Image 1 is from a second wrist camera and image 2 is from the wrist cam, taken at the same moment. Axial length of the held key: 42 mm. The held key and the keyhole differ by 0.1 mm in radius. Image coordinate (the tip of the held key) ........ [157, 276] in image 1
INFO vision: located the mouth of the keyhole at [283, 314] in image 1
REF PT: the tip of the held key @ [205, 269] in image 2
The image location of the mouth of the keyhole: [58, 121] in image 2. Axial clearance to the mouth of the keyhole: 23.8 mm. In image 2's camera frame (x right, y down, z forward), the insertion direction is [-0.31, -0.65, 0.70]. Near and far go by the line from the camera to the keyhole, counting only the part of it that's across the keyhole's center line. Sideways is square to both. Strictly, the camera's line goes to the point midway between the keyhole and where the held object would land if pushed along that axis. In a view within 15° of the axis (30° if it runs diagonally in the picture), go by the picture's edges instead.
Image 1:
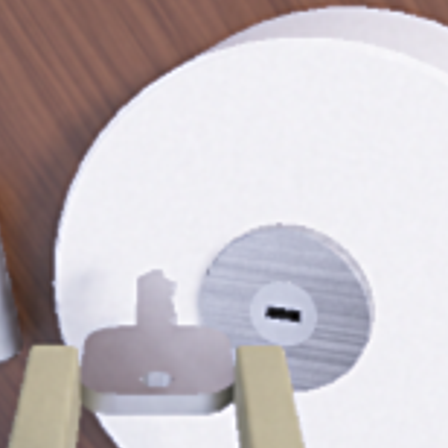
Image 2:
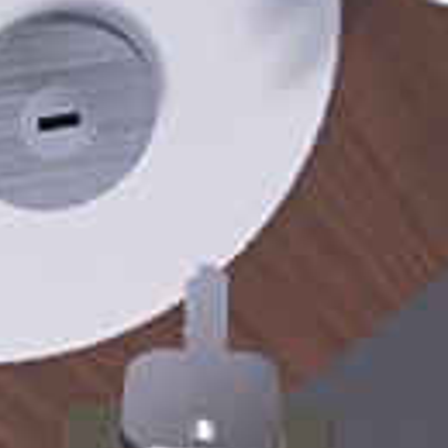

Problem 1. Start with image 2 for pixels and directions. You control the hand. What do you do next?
Tilt the held key's back end 18° to the right and 10° away from the viewer, pivoting on its tip. Move the held key 8 mm to the left and 19 mm toward the viewer. Then push it straight in.
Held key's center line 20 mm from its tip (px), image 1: [157, 330]
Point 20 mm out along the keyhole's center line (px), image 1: [251, 361]
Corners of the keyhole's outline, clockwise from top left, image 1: [265, 305], [301, 310], [300, 323], [265, 317]
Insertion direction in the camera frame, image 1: [0.35, -0.42, 0.84]
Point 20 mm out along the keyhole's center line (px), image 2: [96, 189]
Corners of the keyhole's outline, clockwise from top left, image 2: [37, 117], [79, 111], [80, 125], [38, 132]
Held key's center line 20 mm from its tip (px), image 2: [203, 352]
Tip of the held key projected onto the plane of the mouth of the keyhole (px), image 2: [155, 186]
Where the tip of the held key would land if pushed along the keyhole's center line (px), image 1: [204, 228]
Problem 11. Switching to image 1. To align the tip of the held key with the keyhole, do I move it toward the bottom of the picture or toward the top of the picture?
Down
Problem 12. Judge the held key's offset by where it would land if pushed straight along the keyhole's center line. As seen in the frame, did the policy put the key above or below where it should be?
Above
